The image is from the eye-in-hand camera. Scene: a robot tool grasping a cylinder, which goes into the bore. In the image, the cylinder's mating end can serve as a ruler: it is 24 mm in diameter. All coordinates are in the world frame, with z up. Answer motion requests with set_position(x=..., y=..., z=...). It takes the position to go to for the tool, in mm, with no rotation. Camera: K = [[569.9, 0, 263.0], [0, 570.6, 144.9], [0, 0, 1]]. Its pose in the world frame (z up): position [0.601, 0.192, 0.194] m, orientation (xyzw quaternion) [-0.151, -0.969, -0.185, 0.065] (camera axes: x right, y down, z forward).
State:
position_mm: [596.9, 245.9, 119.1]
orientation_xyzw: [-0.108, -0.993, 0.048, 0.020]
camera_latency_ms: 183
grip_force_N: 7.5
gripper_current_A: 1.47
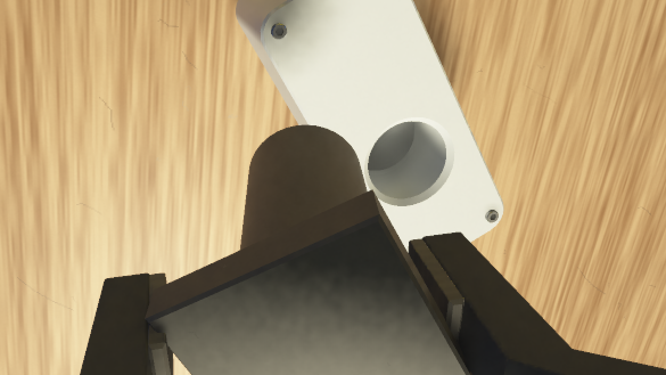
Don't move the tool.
set_position(x=596.9, y=245.9, z=119.1)

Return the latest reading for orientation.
[-0.108, -0.993, 0.048, 0.020]
